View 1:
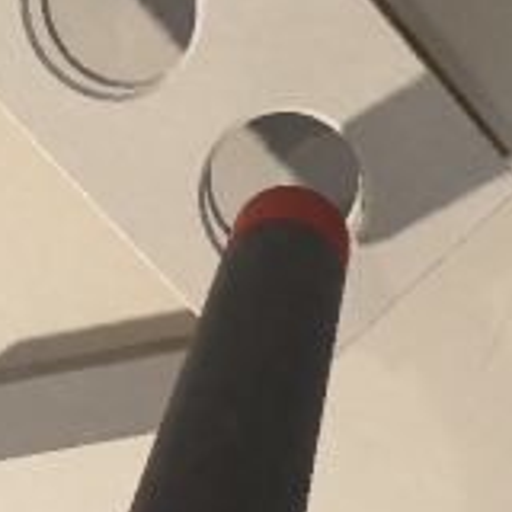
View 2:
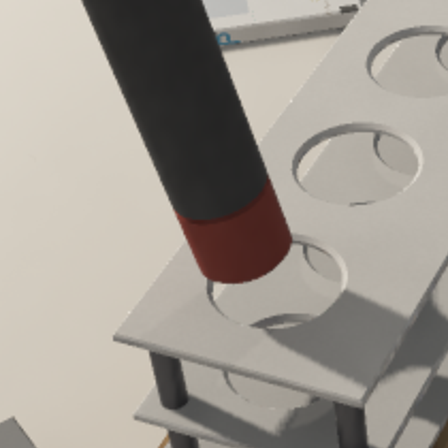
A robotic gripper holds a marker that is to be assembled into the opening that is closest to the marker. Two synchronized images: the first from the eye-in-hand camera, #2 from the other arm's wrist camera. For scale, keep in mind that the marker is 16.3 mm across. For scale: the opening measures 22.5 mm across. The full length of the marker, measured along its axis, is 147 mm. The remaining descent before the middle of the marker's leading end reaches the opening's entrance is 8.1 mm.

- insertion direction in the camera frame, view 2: [0.05, 0.69, 0.72]
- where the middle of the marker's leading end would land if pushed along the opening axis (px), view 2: [252, 290]
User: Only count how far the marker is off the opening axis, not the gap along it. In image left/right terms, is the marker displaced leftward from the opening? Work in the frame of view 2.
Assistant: Yes
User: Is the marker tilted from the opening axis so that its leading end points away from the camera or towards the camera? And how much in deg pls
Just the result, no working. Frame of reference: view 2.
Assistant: towards, 3.1 deg
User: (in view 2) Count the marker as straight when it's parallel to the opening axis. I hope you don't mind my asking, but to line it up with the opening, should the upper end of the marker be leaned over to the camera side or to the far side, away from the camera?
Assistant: Camera side
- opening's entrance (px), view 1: [285, 198]
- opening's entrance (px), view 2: [276, 279]
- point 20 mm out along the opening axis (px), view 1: [286, 222]
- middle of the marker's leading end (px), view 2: [246, 254]
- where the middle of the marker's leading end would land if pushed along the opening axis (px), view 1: [290, 233]
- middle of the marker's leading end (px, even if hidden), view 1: [290, 243]
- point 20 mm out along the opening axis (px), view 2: [263, 188]
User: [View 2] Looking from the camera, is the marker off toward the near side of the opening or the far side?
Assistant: Near side
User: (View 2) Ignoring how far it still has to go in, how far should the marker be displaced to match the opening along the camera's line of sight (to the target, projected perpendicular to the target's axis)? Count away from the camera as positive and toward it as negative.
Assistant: +1.9 mm
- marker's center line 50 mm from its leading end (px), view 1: [249, 399]
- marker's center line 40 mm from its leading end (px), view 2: [165, 56]
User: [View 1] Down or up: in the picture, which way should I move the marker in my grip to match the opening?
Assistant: up
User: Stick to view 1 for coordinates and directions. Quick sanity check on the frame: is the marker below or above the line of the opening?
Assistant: Below
